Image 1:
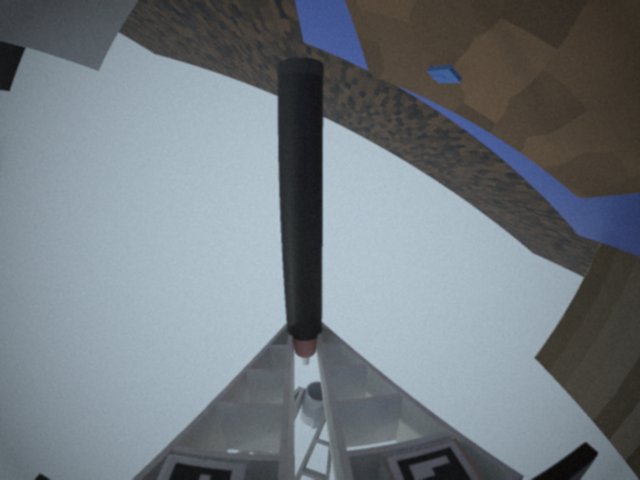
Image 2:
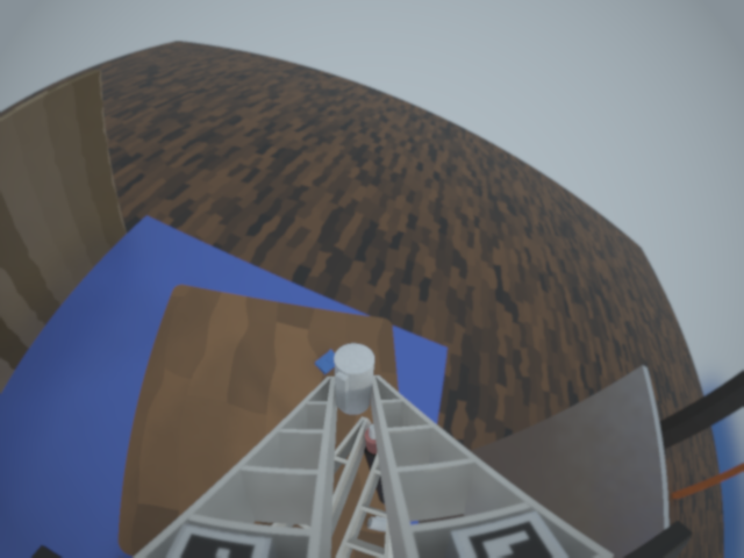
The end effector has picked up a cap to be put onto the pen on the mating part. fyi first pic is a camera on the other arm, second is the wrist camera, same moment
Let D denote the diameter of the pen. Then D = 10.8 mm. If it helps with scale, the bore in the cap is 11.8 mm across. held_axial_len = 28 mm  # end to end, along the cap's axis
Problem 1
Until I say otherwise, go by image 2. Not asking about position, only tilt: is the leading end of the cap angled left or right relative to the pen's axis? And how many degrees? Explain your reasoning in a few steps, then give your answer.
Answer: Leading end at (353, 400)
20 mm back along its center line: (354, 372)
If it were straight, that would be at (345, 372)
The difference has a component of 8.1 px right
At about 2.65 px/mm, that's 8.1 / 2.65 = 3.1 mm
Its rear end leans asin(3.1 / 20) = 9° that way, so its leading end points left
Answer: left, 9°
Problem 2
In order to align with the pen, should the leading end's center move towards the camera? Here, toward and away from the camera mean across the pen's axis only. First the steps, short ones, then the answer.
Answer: Image 2: leading end at (353, 400), pen at (372, 427)
Image 1: leading end at (318, 391), pen at (305, 362)
Let g be the gap along the axis, d the offset away from image 2's camera, and s the offset to the right in image 2
s ≈ -5.6 mm
In image 2 it looks 12.8 mm out along the axis: 0.48 g + 0.88 d + 0.03 s = 12.8
In image 1 it looks 16.1 mm out along the axis: 0.7 g - 0.6 d - 0.39 s = 16.1
Solving: g = 22.2 mm, d = 2.7 mm
Answer: yes
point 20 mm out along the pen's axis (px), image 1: (307, 388)
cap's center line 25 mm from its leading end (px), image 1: (312, 414)
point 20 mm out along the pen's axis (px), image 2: (368, 405)
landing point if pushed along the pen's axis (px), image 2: (360, 425)
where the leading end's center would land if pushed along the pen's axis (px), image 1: (318, 363)
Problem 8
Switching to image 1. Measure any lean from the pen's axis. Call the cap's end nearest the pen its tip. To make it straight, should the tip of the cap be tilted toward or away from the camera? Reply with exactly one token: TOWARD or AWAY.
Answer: AWAY
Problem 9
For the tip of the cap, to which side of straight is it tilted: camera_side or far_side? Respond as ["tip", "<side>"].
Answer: ["tip", "camera_side"]
